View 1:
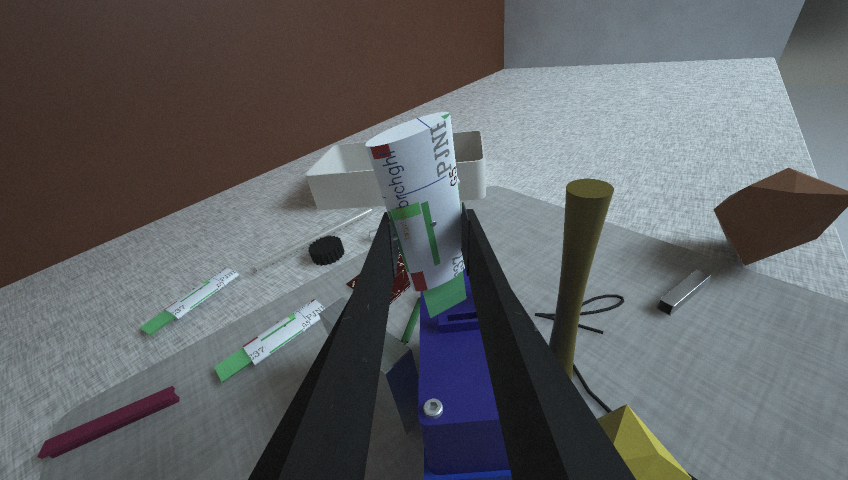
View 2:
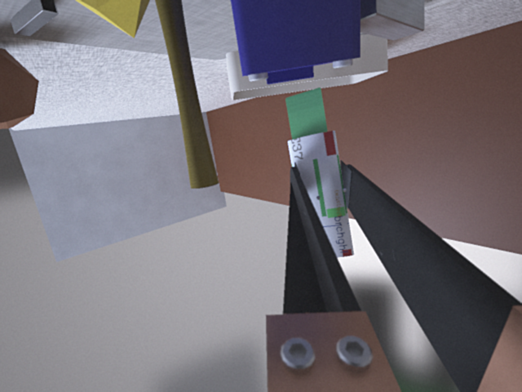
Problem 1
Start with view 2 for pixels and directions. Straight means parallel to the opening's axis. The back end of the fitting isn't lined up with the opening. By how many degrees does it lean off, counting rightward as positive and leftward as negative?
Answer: +5°
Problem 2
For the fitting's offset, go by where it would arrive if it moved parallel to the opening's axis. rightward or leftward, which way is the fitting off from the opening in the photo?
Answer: rightward
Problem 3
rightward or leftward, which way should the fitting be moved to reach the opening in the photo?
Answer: leftward
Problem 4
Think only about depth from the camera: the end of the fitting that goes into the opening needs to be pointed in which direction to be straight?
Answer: Toward the camera
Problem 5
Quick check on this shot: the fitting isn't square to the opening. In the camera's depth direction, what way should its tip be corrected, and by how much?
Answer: Toward the camera, 19°
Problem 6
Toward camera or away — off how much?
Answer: 1.2 mm away from the camera.
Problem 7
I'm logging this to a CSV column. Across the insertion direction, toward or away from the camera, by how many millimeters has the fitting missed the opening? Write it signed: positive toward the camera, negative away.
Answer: -1.2
